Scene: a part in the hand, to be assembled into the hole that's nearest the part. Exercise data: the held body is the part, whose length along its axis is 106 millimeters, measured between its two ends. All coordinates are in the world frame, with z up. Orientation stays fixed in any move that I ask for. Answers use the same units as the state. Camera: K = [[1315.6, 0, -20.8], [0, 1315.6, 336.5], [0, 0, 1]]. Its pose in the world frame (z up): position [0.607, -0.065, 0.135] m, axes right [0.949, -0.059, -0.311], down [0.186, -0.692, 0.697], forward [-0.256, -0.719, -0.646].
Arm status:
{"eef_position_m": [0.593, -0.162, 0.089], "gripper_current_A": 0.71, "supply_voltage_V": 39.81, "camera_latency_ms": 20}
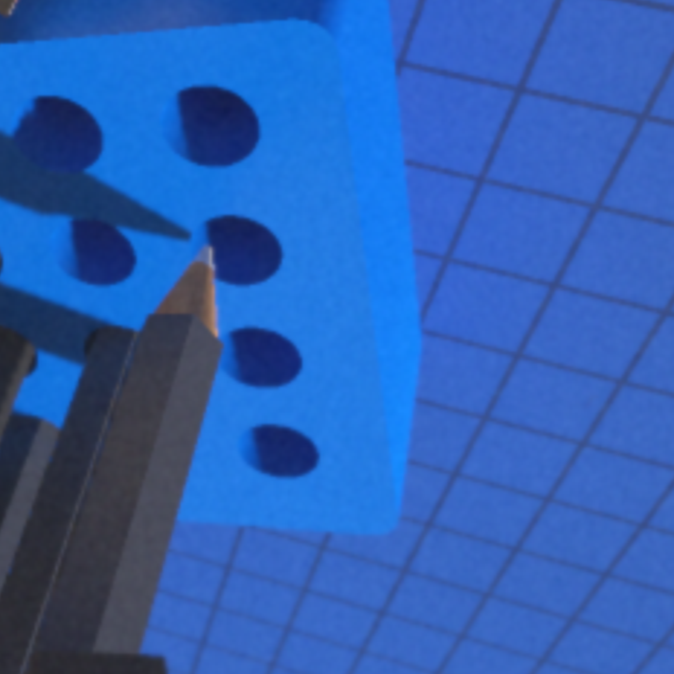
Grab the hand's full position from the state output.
[0.593, -0.162, 0.089]
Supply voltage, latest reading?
39.81 V
